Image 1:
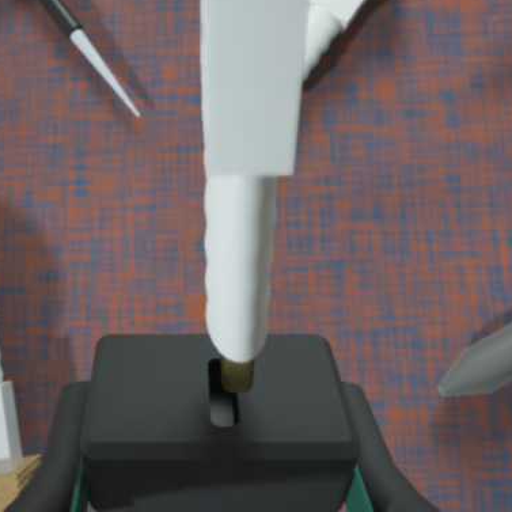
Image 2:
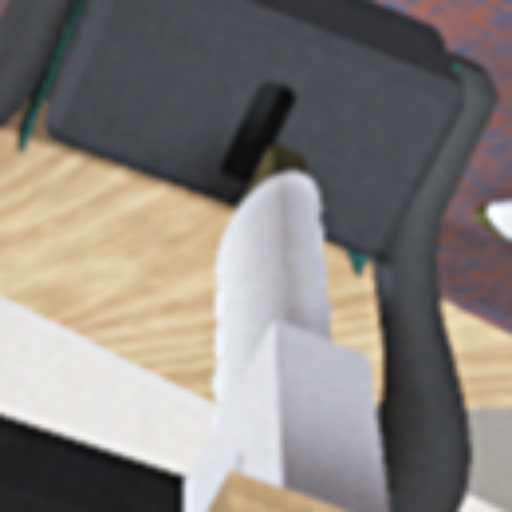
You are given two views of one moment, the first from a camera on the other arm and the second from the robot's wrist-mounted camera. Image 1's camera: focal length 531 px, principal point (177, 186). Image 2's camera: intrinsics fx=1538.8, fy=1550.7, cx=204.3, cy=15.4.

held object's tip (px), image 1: (234, 358)
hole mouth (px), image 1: (222, 390)
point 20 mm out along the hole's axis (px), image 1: (229, 298)
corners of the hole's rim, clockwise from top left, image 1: (207, 358), (233, 358), (240, 426), (210, 426)
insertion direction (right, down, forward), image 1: [0.00, 0.84, 0.54]
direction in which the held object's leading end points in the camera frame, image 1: [0.04, 0.84, 0.54]
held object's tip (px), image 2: (266, 194)
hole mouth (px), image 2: (258, 132)
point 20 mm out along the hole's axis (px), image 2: (268, 231)
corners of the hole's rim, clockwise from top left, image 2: (263, 77), (301, 92), (253, 186), (216, 172)
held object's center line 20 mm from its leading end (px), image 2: (270, 304)
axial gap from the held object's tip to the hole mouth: 10 mm
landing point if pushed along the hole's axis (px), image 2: (261, 149)
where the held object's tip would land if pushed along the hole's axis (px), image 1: (231, 399)
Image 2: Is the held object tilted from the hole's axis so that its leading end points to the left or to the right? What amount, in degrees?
2 degrees right
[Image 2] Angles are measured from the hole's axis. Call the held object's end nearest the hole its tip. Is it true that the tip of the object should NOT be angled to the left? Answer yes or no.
no
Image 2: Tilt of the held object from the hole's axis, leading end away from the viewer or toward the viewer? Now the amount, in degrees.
1 degree away
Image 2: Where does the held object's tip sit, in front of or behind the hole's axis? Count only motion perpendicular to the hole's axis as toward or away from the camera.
behind
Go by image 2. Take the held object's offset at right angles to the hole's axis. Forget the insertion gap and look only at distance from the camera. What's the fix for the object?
Move it toward the camera.
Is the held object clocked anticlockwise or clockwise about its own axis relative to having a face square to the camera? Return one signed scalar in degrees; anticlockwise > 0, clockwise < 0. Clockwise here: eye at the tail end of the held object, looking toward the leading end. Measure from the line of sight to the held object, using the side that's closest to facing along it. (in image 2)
-27
